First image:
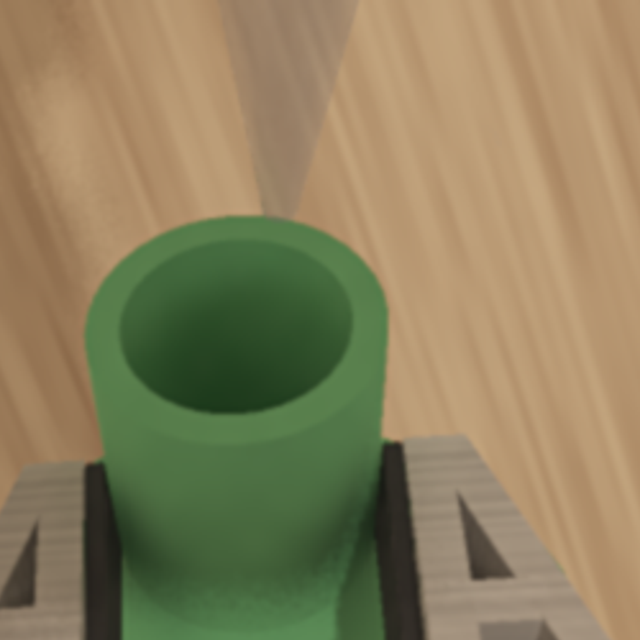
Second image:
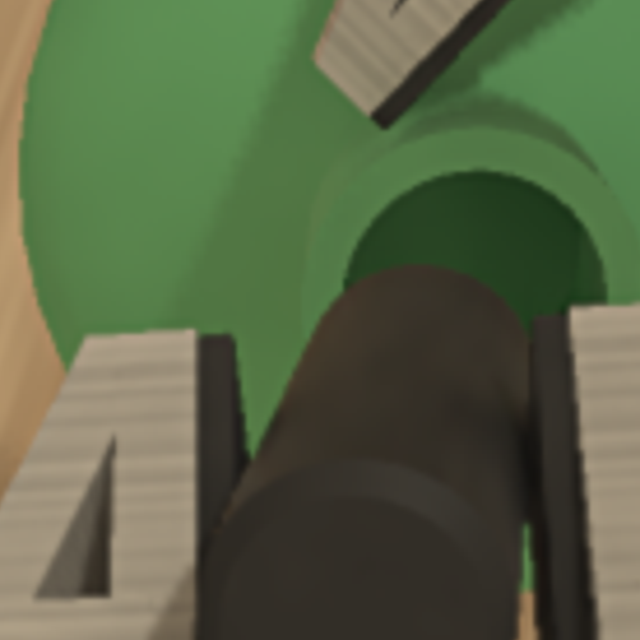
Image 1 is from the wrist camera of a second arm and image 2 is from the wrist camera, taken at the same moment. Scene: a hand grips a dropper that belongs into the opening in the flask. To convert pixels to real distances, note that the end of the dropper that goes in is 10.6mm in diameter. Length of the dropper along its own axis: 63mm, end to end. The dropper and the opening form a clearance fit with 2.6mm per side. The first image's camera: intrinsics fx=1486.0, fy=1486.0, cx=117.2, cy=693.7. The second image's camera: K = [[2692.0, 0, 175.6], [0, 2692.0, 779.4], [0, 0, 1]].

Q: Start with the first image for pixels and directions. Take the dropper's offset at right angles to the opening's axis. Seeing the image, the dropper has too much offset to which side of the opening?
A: The right
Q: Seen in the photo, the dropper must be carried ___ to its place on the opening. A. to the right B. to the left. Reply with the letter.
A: B
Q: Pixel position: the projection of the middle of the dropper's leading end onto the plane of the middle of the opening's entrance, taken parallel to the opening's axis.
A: (281, 320)
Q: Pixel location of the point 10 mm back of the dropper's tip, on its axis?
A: (285, 65)
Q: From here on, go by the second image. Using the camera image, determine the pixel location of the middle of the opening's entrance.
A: (474, 304)
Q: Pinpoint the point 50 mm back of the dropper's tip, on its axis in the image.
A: (379, 528)
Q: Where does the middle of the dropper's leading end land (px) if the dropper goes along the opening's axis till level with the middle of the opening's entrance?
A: (436, 268)
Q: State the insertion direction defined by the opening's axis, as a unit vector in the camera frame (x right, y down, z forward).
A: [0.06, -0.34, 0.94]
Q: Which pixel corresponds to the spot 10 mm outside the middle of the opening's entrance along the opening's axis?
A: (481, 335)
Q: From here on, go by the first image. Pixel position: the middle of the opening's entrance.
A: (235, 323)
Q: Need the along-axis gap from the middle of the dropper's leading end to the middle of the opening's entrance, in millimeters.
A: 10 mm
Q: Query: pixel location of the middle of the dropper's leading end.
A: (279, 211)
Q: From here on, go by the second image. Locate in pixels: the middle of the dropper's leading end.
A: (441, 295)
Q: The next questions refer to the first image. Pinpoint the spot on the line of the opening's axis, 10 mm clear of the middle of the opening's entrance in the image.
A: (228, 209)
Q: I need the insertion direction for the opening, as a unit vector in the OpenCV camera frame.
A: [0.11, 0.49, 0.87]
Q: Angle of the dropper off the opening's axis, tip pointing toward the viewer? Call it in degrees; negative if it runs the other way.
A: +3
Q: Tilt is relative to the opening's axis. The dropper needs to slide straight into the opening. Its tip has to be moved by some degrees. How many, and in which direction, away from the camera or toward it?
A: 3 degrees, away from the camera.
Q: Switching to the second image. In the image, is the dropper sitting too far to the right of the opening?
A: No
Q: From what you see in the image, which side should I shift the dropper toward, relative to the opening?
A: The right
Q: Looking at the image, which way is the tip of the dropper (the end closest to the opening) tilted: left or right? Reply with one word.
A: right
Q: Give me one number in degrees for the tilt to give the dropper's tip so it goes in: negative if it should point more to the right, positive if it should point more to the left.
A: +4°
